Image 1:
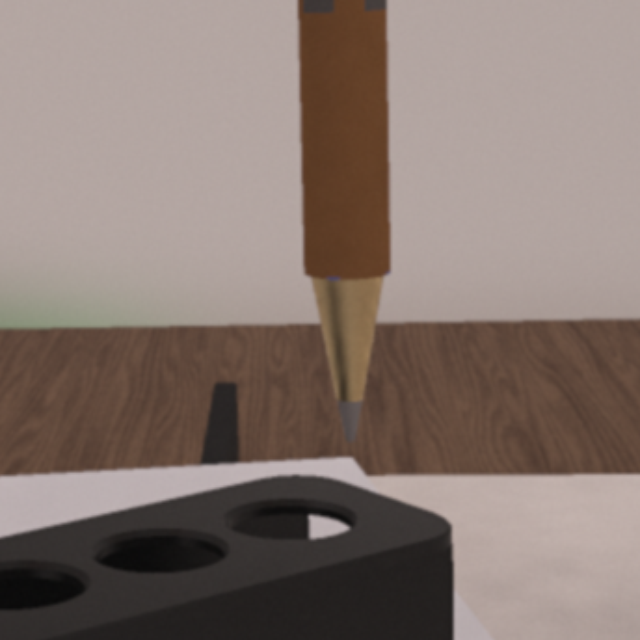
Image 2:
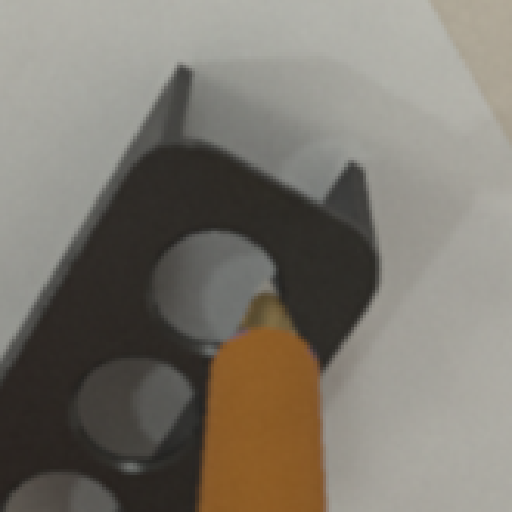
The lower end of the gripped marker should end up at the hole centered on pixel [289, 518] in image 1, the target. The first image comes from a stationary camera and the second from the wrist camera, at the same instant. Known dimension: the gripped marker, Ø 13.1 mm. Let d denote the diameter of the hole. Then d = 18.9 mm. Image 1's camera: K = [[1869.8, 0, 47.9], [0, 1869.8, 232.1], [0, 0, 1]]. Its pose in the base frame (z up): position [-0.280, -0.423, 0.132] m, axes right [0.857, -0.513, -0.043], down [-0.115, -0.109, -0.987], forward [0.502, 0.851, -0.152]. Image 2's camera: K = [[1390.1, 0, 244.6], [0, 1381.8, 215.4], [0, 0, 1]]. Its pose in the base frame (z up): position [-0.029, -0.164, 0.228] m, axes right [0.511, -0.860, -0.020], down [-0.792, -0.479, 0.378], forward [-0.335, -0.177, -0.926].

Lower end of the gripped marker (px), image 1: (350, 440)
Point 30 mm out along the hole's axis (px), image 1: (285, 327)
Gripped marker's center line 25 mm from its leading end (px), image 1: (347, 281)
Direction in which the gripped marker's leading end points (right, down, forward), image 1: [0.04, 0.99, 0.15]
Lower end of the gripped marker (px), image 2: (266, 283)
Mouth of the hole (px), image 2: (215, 292)
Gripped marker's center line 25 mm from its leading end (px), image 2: (265, 370)
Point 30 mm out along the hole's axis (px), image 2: (205, 393)
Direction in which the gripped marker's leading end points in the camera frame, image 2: [0.02, -0.38, 0.93]
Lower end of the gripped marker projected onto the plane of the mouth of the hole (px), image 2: (266, 250)
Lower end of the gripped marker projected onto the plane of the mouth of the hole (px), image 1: (351, 511)

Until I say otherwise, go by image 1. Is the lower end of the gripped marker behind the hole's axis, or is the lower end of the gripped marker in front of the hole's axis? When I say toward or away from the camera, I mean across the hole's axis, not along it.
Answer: Behind

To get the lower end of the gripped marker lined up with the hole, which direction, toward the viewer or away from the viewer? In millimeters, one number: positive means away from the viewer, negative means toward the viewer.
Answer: -3.8
